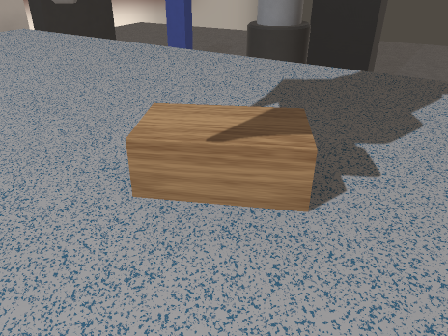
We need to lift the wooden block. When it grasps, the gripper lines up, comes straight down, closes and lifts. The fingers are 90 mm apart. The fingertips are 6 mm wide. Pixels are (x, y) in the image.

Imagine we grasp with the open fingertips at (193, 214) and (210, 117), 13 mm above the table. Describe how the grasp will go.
It's held firmly, and lifts cleanly.
